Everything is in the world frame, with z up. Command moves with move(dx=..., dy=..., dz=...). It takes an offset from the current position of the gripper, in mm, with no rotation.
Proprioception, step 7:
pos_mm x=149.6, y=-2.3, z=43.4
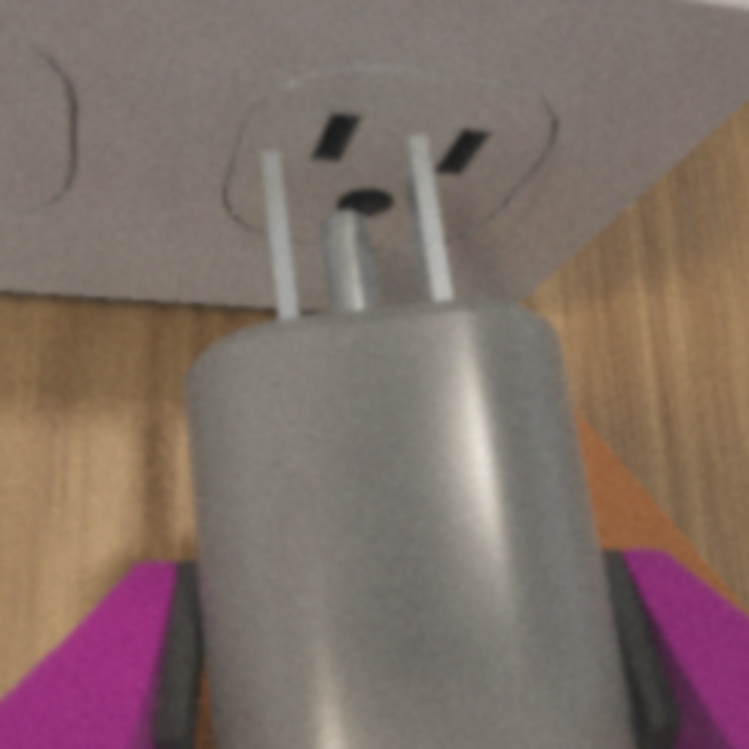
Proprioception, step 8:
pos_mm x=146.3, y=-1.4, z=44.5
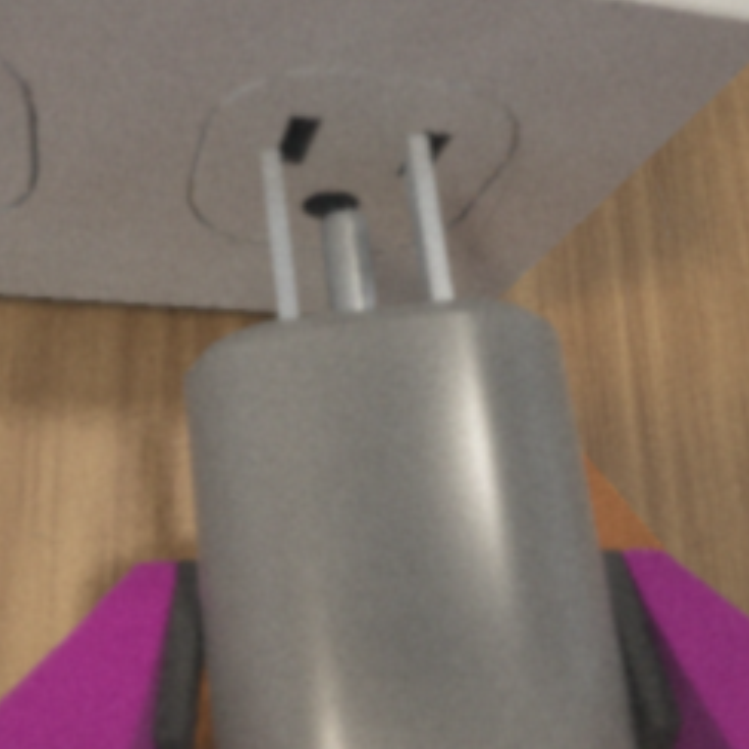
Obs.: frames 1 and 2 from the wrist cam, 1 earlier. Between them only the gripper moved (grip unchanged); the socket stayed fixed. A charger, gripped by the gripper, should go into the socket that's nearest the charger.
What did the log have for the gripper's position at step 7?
x=149.6, y=-2.3, z=43.4
